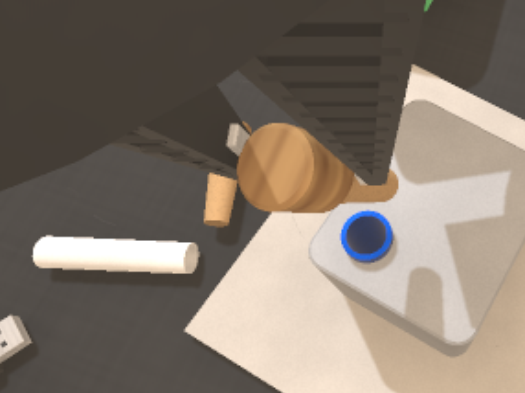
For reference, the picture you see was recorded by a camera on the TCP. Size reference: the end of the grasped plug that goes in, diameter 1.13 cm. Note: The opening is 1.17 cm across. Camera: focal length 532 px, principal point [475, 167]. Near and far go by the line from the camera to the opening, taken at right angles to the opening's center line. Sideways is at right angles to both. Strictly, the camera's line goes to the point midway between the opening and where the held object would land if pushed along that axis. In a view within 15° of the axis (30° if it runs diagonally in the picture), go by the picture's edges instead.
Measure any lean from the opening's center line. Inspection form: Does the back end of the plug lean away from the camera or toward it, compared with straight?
The back end leans 8° toward the camera.
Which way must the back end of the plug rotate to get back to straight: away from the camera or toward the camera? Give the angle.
Away from the camera, 8°
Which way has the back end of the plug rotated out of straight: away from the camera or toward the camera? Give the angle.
Toward the camera, 8°
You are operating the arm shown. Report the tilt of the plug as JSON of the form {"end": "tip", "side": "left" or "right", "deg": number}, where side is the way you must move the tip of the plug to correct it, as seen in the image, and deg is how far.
{"end": "tip", "side": "left", "deg": 24}
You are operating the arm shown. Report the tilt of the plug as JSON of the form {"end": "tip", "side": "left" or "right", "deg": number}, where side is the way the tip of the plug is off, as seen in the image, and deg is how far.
{"end": "tip", "side": "right", "deg": 24}
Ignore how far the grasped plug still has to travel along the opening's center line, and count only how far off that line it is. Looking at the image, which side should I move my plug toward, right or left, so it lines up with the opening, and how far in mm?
Left, 9 mm
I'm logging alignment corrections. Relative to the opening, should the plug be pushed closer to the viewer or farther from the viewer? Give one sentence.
It should be pushed closer to the viewer.
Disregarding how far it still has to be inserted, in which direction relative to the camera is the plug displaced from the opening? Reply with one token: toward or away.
away
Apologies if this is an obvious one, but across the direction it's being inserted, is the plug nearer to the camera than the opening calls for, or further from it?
further
